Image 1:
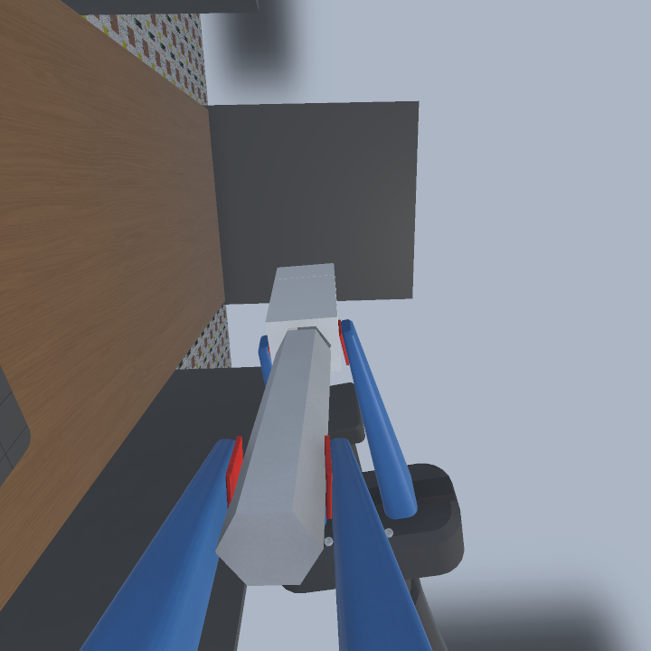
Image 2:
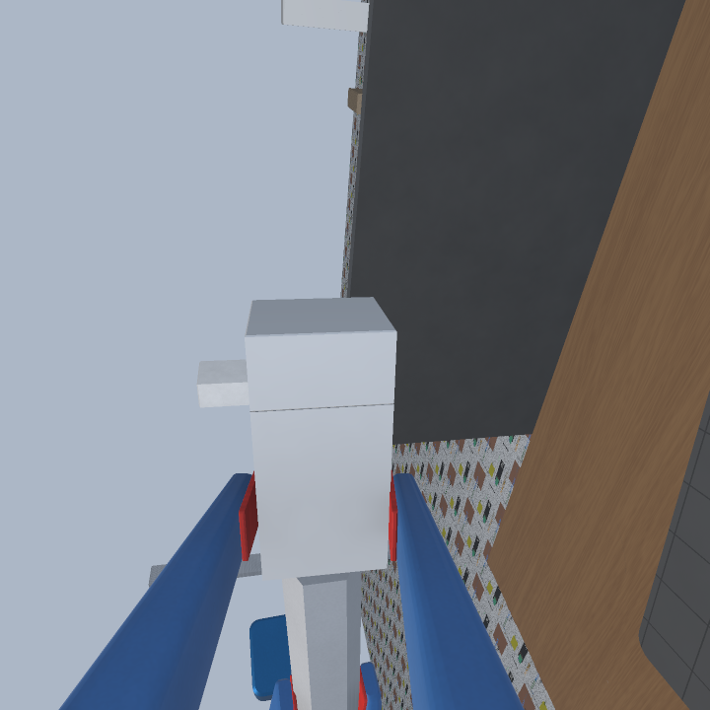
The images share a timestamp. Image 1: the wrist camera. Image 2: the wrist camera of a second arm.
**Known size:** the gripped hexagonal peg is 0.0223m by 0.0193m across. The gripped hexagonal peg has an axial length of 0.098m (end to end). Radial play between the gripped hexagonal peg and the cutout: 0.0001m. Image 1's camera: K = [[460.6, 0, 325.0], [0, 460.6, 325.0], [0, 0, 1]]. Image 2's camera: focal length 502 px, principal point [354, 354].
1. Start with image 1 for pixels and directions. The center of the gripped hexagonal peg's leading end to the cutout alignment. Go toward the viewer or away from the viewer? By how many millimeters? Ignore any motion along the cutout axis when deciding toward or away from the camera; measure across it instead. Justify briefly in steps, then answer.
Image 1: tip at [303, 352], cutout at [304, 347]
Image 2: tip at [321, 551], cutout at [321, 535]
Let g be the gap along the axis, d the offset away from image 1's camera, and s the offset to the right in image 1
s ≈ -0.3 mm
In image 1 it looks 1.9 mm out along the axis: 0.53 g + 0.85 d = 1.9
In image 2 it looks 3.9 mm out along the axis: 0.76 g + 0.64 d + 0.14 s = 3.9
Solving: g = 7.0 mm, d = -2.1 mm
=> away, 2.1 mm
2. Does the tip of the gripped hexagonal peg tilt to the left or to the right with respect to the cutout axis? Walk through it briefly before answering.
Tip at [303, 352]
50 mm back along its center line: [291, 419]
If it were straight, that would be at [298, 438]
The difference has a component of 7.6 px to the left
At about 3.29 px/mm, that's 7.6 / 3.29 = 2.3 mm
Its tail end leans asin(2.3 / 50) = 3° that way, so its tip points to the right
=> right
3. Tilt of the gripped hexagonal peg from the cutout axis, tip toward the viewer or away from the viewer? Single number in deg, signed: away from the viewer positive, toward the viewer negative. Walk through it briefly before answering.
If it were straight, the gripped hexagonal peg would be seen about 32° from end-on
It's seen about 24° from end-on
Its tail end leans 32 - 24 = 8° toward the viewer, so its tip points away from the viewer
=> 8
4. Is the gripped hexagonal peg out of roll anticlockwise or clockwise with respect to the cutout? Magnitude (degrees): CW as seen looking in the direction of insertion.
clockwise, 1 deg
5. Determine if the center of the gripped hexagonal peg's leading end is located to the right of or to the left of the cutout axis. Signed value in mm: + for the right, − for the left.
-0.3
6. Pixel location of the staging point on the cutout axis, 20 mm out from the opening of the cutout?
[302, 375]
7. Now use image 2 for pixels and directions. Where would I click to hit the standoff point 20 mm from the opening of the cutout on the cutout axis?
[322, 594]
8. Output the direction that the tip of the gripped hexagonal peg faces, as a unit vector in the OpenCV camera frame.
[0.01, -0.87, -0.49]
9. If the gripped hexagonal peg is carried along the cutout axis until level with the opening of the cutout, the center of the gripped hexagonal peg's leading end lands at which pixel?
[320, 530]
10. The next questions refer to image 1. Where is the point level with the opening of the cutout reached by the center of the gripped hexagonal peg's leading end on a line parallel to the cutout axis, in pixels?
[304, 342]
